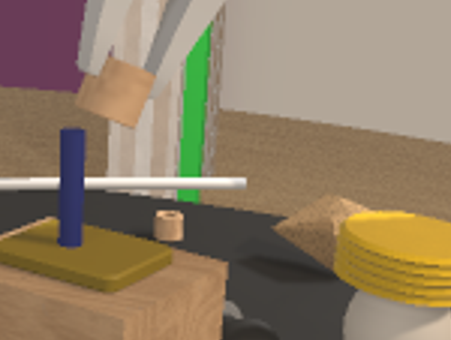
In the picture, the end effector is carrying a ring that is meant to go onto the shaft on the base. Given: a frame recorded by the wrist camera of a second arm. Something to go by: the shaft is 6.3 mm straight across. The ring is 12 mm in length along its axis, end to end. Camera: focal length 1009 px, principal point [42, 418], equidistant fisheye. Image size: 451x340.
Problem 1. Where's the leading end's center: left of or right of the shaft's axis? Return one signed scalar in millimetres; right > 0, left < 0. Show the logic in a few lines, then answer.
Leading end at [104, 117], shaft at [73, 130]
Gap along the axis ≈ 12.7 mm
Pushed straight on, it lands at [101, 176]
Its miss has a component of 29.7 px right
Scale that way ≈ 4.36 px/mm
Offset = 29.7 / 4.36 = 6.8 mm
=> 6.8

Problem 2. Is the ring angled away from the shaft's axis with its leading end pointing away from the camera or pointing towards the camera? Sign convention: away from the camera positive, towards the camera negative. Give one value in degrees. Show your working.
If it were straight, the ring would be seen about 78° from end-on
It's seen about 89° from end-on
Its back end leans 89 - 78 = 11° away from the camera, so its leading end points towards the camera
=> -11

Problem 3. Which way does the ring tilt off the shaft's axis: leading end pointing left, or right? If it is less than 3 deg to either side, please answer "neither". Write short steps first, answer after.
Leading end at [104, 117]
10 mm back along its center line: [122, 72]
If it were straight, that would be at [105, 69]
The difference has a component of 16.6 px right
At about 4.93 px/mm, that's 16.6 / 4.93 = 3.4 mm
Its back end leans asin(3.4 / 10) = 20° that way, so its leading end points left
=> left

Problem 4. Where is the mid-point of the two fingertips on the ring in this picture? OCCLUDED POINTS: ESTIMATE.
[116, 84]

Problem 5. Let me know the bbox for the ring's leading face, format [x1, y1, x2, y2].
[73, 105, 134, 129]

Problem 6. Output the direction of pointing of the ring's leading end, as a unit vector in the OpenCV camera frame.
[-0.36, 0.88, 0.31]

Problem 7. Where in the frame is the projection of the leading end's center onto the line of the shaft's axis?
[74, 81]
